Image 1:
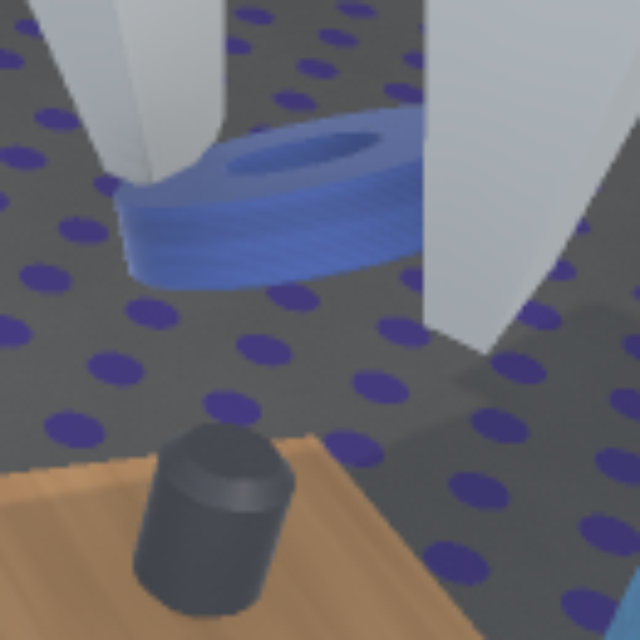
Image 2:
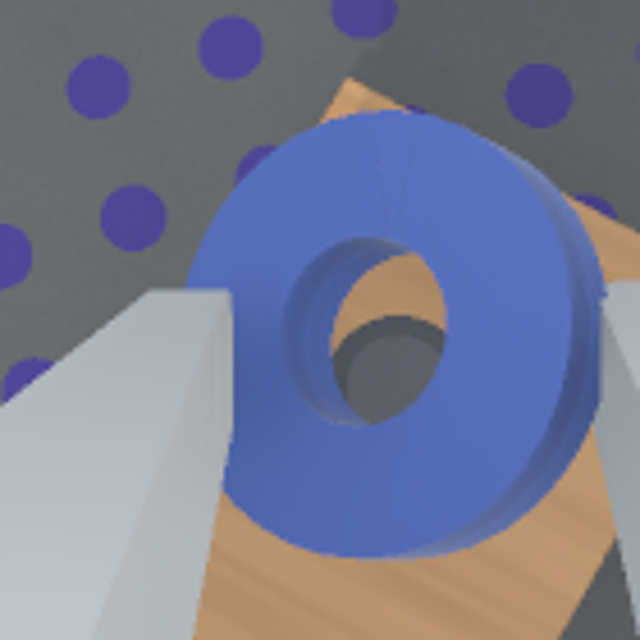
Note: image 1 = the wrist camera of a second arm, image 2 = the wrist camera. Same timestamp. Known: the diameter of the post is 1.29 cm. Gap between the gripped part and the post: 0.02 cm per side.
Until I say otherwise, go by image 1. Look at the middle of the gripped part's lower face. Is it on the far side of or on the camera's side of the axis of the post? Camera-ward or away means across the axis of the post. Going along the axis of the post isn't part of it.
far side
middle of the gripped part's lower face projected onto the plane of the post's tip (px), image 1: [250, 452]
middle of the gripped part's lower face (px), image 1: [315, 234]
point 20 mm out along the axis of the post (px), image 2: [393, 364]

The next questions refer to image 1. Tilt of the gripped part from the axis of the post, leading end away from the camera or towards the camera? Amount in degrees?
towards, 14 degrees

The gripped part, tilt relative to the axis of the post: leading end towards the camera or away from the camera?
towards
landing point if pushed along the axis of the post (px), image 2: [412, 371]
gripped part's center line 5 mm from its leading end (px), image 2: [375, 334]
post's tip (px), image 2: [397, 385]
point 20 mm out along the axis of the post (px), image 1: [285, 265]
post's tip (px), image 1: [232, 451]
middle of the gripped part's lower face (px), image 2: [409, 343]

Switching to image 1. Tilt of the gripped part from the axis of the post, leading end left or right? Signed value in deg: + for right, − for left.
25

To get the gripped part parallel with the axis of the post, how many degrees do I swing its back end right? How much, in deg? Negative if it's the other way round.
25
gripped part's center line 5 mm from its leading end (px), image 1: [305, 176]

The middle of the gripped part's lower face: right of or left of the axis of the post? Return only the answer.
right

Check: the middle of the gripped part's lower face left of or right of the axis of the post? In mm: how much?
right, 1.7 mm
